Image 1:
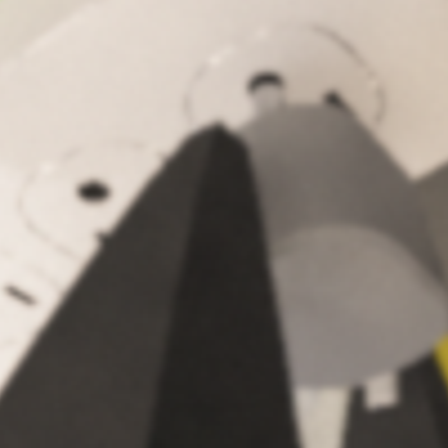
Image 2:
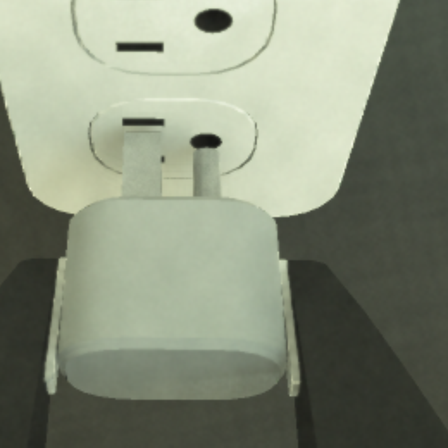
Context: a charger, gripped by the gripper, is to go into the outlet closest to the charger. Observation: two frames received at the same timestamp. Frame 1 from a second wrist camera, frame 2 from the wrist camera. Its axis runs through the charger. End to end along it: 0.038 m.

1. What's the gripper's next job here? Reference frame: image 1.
It's lined up and straight, so push it straight in.
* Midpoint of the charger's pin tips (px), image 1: (289, 117)
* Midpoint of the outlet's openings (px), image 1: (287, 108)
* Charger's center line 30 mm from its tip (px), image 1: (322, 271)
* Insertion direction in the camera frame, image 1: [-0.16, -0.75, 0.65]
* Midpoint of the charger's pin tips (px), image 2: (172, 152)
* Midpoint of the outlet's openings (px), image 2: (172, 141)
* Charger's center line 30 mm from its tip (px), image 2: (172, 320)
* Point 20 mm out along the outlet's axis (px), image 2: (172, 247)
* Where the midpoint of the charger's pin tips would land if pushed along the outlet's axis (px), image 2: (172, 141)
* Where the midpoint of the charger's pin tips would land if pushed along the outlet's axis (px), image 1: (287, 108)
